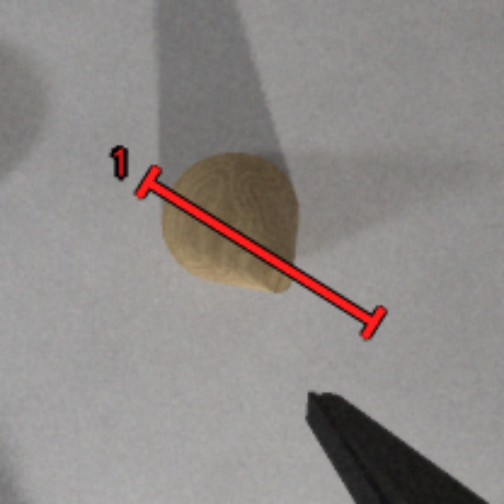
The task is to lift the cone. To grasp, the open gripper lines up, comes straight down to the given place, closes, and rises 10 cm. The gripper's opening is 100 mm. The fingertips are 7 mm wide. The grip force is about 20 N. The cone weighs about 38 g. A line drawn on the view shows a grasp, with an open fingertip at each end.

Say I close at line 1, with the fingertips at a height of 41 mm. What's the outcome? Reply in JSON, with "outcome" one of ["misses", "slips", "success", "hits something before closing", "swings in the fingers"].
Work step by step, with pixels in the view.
Open fingertips: (148, 182) and (373, 322)
Way in: clear.
The fingers overlap it by 21 mm from their tips.
Width at the pads: 24 mm
Once gripped, the pads press on it about 20° from head-on.
Weight: about 38 g
Center of mass: (242, 234), 1 mm horizontally from the middle of where it's gripped
The pads can hold that.
Answer: {"outcome": "success"}
